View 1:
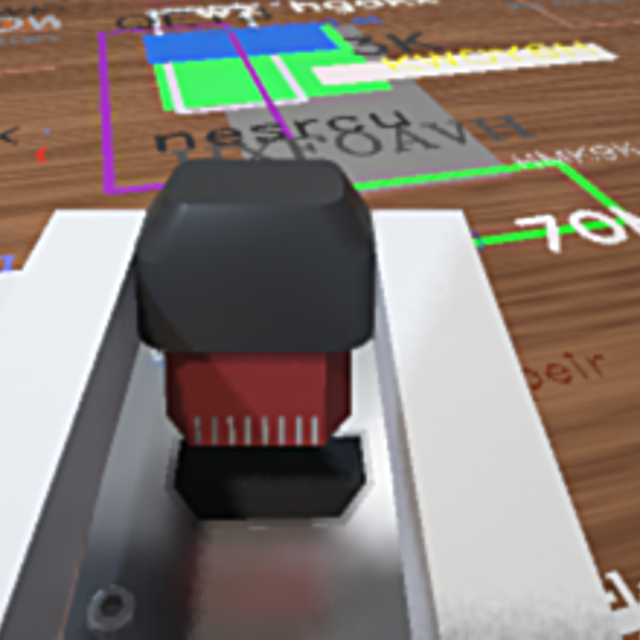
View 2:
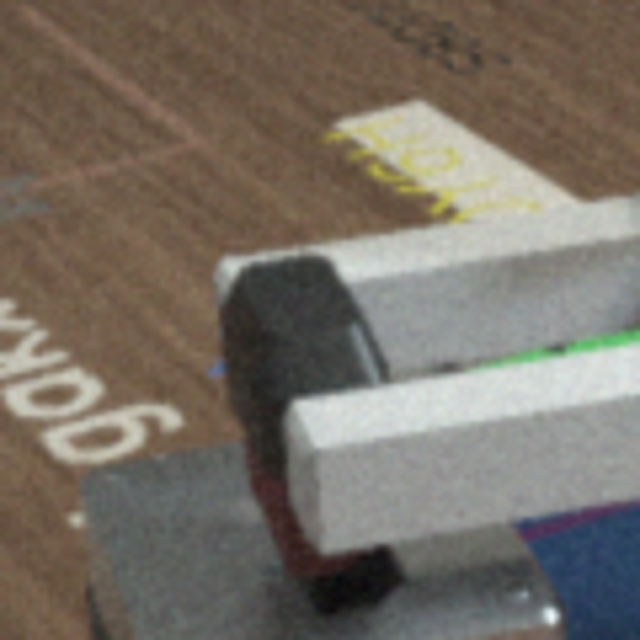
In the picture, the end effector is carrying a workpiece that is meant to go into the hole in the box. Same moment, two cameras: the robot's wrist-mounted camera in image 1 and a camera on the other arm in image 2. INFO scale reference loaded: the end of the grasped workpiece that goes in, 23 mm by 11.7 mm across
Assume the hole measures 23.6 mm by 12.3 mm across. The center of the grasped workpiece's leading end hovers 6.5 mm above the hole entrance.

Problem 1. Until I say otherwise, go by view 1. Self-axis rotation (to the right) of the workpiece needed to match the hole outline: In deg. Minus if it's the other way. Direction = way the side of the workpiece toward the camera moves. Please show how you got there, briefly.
Across its leading end, its midline runs from (167, 410) to (350, 410)
Matched to the hole, that would run from (166, 411) to (350, 408)
So it's rolled about 1° to the left
Answer: 1

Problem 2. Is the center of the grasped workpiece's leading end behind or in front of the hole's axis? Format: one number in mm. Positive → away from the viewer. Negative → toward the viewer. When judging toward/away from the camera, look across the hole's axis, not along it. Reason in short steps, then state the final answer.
View 1: leading end at (259, 410), hole at (270, 476)
View 2: leading end at (315, 523), hole at (342, 557)
Let g be the gap along the axis, d the offset away from view 1's camera, and s the offset to the right in view 1
s ≈ -1.3 mm
In view 1 it looks 7.0 mm out along the axis: 0.72 g + 0.69 d + 0.01 s = 7.0
In view 2 it looks -3.0 mm across the axis (right is positive): -0.97 d - 0.26 s = -3.0
Solving: g = 6.4 mm, d = 3.4 mm
Answer: 3.4

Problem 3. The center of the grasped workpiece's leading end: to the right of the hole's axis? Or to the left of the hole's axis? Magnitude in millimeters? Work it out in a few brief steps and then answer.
Leading end at (259, 410), hole at (270, 476)
Gap along the axis ≈ 6.5 mm
Pushed straight in, it lands at (259, 454)
Its miss has a component of 10.4 px to the left
Scale that way ≈ 8.01 px/mm
Offset = 10.4 / 8.01 = 1.3 mm
Answer: 1.3 mm left
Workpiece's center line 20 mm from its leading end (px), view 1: (257, 265)
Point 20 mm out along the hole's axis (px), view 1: (269, 331)
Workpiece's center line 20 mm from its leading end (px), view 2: (305, 378)
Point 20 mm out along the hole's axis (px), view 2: (332, 416)
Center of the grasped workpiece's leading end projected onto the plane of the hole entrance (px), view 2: (318, 568)
